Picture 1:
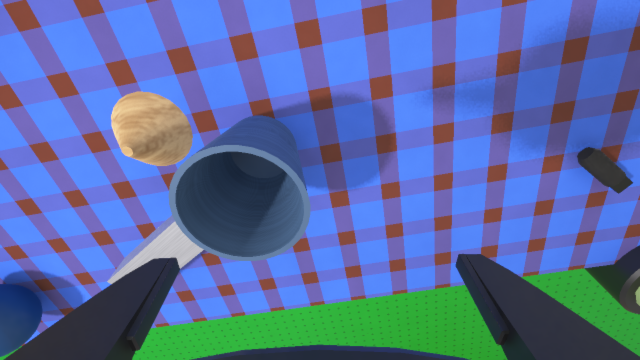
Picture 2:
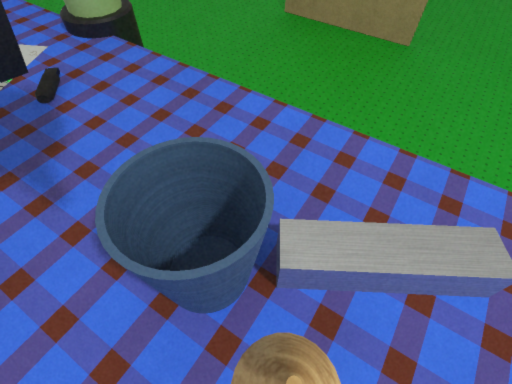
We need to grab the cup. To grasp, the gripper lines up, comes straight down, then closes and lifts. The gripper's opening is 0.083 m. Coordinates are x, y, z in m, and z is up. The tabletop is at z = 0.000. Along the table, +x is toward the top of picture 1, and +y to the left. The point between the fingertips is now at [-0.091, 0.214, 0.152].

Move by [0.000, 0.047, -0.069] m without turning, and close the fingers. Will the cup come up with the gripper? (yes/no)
no

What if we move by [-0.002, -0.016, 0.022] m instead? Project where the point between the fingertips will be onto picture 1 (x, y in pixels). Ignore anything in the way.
[384, 333]

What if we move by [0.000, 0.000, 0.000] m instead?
[318, 261]

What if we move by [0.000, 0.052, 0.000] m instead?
[144, 262]

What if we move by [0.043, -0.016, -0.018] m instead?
[373, 101]
